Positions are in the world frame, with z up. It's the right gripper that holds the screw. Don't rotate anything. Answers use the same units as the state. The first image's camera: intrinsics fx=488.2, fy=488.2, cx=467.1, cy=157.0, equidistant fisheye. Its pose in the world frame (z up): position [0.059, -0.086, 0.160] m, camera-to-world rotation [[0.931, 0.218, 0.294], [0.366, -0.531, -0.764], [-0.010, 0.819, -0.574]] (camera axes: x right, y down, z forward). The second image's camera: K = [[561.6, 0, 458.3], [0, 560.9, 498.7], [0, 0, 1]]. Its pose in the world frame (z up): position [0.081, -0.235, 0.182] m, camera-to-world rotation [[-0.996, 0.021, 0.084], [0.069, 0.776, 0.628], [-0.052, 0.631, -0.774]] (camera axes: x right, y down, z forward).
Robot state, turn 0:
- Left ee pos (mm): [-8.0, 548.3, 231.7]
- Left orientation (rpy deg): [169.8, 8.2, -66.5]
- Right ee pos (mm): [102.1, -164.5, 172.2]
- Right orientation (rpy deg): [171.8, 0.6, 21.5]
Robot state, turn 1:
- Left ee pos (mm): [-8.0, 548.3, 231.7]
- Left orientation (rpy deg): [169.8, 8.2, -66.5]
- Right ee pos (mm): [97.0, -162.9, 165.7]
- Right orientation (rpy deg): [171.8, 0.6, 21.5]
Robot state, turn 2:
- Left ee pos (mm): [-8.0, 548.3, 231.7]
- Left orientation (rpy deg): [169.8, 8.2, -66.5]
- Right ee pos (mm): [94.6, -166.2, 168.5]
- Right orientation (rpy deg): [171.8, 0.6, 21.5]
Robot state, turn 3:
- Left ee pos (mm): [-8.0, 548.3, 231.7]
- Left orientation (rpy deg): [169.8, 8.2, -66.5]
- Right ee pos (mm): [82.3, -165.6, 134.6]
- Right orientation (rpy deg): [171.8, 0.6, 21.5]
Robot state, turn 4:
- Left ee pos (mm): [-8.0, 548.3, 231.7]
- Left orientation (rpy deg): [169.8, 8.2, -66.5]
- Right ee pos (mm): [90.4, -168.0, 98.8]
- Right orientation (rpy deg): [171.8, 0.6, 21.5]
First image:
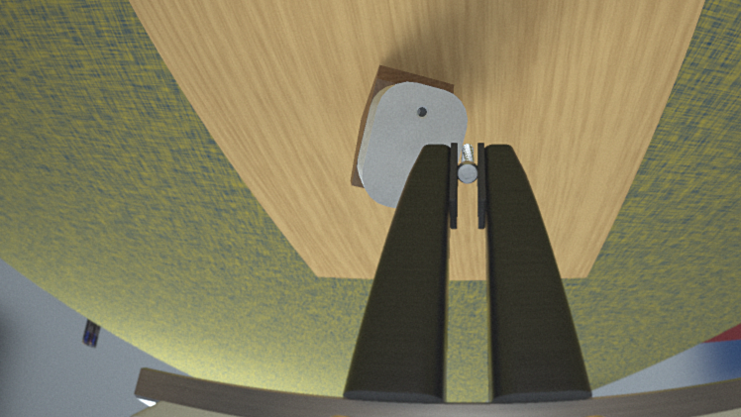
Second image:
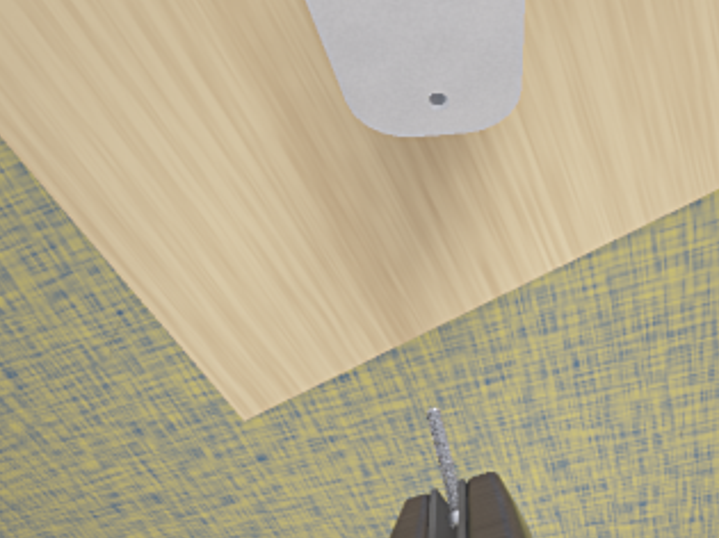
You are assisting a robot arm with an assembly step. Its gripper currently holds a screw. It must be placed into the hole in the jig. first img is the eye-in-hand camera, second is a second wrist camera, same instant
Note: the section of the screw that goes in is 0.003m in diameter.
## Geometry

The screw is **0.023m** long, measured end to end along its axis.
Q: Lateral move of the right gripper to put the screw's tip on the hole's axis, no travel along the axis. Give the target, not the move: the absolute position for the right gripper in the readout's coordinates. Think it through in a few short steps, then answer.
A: Now at [90.4, -168.0, 98.8]
Move by [-1.2, 5.0, -6.1]
x: 90.4 - 1.2 = 89.2
y: -168.0 + 5.0 = -163.0
z: 98.8 - 6.1 = 92.7
So: [89.2, -163.0, 92.7]
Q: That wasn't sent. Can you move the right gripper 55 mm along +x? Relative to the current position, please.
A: [55.0, 0.0, 0.0]
